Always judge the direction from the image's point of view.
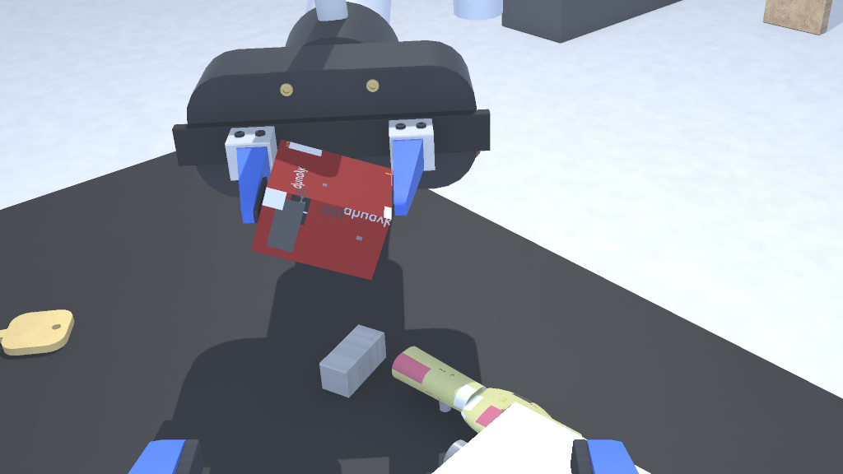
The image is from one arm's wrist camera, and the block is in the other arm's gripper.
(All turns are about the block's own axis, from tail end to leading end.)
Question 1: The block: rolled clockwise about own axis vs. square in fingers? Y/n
yes
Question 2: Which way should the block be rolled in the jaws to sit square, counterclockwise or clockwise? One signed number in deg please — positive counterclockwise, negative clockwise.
19
